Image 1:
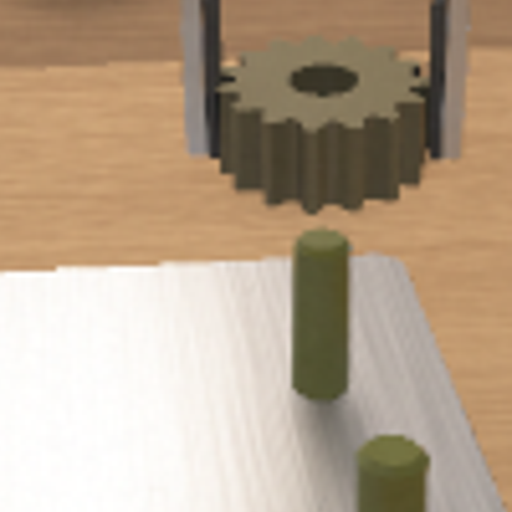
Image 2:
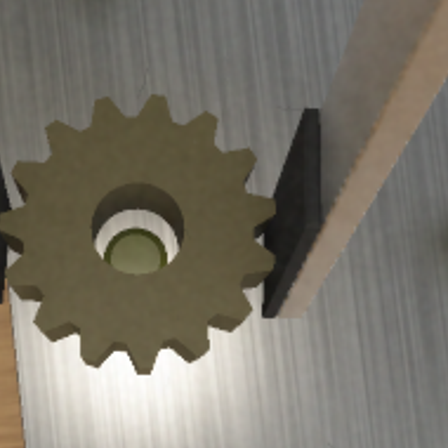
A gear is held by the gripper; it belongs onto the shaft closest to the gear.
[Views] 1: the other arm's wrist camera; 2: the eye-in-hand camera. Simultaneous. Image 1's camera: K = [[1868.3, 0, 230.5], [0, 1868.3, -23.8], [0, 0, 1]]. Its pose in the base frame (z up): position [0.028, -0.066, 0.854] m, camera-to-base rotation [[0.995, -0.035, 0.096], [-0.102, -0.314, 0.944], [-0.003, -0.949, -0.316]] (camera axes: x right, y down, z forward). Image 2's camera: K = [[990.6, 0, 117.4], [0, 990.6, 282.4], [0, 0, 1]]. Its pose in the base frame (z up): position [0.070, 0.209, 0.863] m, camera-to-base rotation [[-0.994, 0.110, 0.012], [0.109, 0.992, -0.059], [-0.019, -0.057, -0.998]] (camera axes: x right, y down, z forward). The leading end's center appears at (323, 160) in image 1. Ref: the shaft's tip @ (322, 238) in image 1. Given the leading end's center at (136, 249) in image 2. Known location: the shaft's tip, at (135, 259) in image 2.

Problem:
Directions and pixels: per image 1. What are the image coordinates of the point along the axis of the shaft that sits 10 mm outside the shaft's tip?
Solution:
(323, 180)

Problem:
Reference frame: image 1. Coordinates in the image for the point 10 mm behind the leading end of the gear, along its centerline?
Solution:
(323, 103)

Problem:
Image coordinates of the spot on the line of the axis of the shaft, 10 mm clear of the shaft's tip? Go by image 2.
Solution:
(135, 253)

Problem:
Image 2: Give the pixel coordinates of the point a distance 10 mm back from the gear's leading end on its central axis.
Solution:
(137, 234)

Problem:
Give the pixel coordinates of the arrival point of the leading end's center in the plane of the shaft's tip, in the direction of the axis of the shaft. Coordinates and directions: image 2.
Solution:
(136, 258)

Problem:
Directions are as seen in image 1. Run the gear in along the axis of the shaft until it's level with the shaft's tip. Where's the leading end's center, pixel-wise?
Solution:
(322, 238)

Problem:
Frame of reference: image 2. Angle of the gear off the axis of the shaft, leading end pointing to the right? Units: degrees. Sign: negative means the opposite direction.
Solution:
-1

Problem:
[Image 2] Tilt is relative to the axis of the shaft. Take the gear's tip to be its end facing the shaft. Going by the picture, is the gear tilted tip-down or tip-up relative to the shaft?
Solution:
tip-down

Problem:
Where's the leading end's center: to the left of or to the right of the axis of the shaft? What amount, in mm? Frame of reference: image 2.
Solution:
Right, 0.1 mm

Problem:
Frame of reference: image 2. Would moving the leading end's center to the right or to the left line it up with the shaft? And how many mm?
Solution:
Left, 0.1 mm

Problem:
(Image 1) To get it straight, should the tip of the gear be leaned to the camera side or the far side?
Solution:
Lean it 5° to the camera side.
